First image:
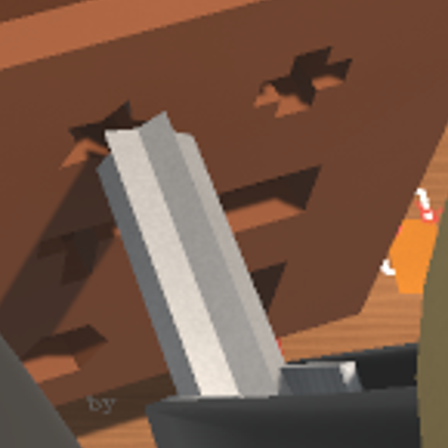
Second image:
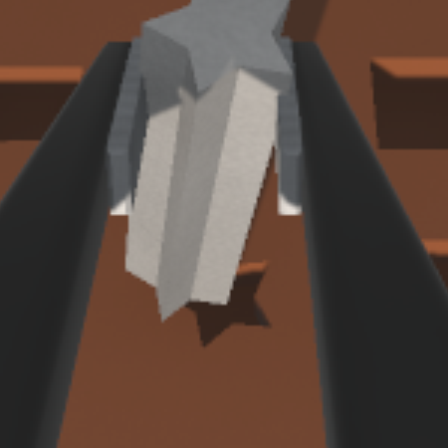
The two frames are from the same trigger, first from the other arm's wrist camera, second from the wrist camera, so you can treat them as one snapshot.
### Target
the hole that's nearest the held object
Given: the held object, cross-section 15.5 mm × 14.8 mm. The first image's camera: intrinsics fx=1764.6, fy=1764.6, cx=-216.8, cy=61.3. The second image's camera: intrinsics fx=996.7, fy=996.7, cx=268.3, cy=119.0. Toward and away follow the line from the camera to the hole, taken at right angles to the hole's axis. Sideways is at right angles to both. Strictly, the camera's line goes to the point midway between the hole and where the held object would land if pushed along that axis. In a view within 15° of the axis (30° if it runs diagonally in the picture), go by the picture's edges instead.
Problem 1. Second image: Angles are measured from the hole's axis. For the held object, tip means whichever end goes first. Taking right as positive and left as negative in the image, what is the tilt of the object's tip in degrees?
-7°
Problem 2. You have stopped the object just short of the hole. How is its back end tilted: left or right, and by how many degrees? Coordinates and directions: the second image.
Right, 7°
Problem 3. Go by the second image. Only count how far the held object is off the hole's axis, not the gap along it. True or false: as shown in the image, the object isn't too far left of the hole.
False
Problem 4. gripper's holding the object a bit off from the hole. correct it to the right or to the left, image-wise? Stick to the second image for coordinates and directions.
to the right
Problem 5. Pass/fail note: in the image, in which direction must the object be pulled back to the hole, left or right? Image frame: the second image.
Right
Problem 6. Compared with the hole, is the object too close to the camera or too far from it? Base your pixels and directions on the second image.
Too far
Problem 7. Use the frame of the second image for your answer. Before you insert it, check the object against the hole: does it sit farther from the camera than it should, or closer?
Farther
